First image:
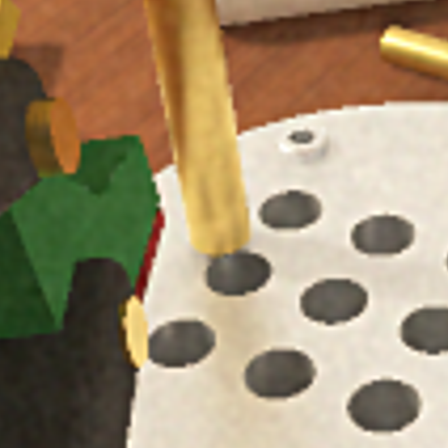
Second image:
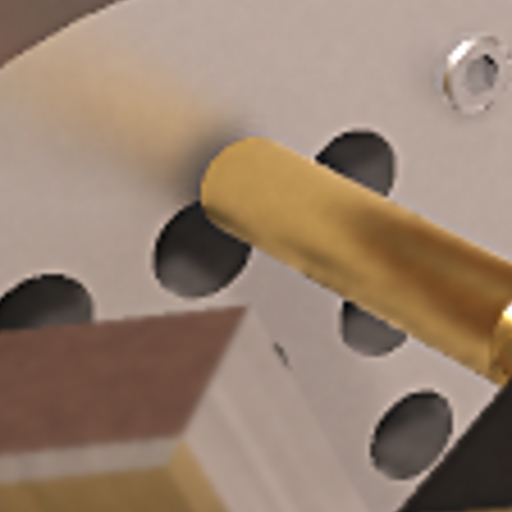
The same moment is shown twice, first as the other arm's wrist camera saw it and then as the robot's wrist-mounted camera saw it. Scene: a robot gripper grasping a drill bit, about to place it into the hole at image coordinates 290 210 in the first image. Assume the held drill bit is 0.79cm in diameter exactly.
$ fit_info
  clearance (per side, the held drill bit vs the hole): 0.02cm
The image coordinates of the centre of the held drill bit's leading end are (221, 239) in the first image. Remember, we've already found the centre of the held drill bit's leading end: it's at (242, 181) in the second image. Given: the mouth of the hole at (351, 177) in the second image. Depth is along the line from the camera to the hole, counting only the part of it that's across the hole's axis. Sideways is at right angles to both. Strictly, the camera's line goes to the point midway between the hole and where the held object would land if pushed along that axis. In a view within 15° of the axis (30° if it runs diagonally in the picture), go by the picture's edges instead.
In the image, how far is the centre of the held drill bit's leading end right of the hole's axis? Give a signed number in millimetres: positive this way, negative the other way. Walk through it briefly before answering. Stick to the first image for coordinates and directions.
Leading end at (221, 239), hole at (290, 210)
Gap along the axis ≈ 1.0 mm
Pushed straight in, it lands at (222, 245)
Its miss has a component of 72.7 px left
Scale that way ≈ 7.85 px/mm
Offset = 72.7 / 7.85 = 9.3 mm
Final answer: -9.3
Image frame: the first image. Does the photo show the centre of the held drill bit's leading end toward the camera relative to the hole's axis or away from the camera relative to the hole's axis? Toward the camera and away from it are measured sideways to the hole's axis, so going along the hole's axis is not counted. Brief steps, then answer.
The first image: leading end at (221, 239), hole at (290, 210)
The second image: leading end at (242, 181), hole at (351, 177)
Let g be the gap along the axis, d the offset away from the first image's camera, and s the offset to the right in the first image
s ≈ -9.3 mm
In the first image it looks -2.5 mm out along the axis: 0.79 g + 0.62 d + 0.02 s = -2.5
In the second image it looks 4.1 mm across the axis (down is positive): -0.99 d + 0.1 s = 4.1
Solving: g = 1.1 mm, d = -5.1 mm
Final answer: toward
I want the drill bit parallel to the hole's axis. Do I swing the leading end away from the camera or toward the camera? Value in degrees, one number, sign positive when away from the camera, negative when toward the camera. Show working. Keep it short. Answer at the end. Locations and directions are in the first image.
Leading end at (221, 239)
30 mm back along its center line: (186, 36)
If it were straight, that would be at (186, 36)
The difference has a component of 0.0 px away from the camera
At about 4.61 px/mm, that's 0.0 / 4.61 = 0.0 mm
Its tail end leans asin(0.0 / 30) = 0° that way
Final answer: 0
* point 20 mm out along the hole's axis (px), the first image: (273, 82)
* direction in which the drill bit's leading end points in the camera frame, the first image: [0.04, 0.77, 0.64]
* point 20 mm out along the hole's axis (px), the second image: (498, 252)
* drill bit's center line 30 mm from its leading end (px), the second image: (471, 304)
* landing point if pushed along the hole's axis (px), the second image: (235, 178)
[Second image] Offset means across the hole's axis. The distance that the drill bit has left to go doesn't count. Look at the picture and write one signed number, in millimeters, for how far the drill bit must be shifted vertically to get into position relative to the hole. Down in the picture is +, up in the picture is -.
-4.3 mm
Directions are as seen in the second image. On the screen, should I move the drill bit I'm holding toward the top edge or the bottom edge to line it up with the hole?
top
